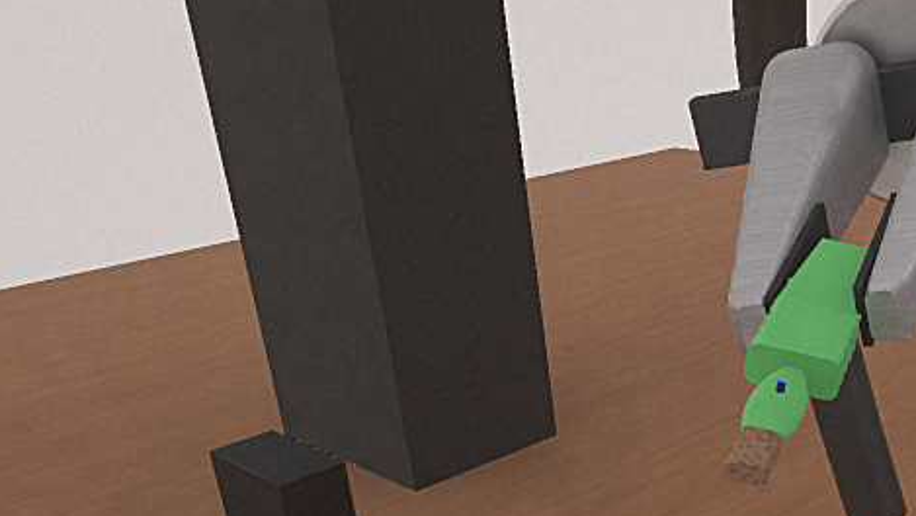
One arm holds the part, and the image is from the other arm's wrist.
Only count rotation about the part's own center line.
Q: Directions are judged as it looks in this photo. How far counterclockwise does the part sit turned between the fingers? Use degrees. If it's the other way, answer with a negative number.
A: -20

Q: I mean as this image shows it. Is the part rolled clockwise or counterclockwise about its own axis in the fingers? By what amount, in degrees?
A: clockwise, 20°

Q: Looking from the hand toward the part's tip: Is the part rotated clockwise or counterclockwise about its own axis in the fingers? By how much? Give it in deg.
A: counterclockwise, 20°
